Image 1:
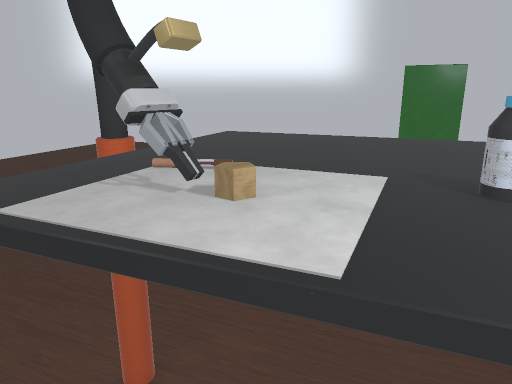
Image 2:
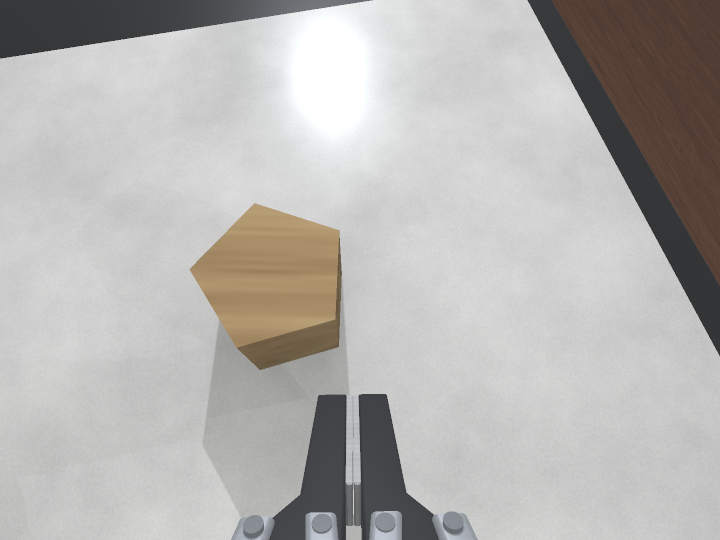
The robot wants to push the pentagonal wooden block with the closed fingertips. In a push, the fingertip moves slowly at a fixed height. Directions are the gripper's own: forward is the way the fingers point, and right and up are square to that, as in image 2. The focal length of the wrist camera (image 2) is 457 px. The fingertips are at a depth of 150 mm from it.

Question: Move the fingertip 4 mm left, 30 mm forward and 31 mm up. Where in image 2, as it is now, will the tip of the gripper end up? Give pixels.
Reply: (340, 289)

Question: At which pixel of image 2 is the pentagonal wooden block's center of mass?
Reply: (280, 291)

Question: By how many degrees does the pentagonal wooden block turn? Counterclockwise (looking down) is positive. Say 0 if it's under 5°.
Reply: 31

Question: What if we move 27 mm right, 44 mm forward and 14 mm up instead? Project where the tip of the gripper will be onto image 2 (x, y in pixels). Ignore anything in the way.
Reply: (417, 313)
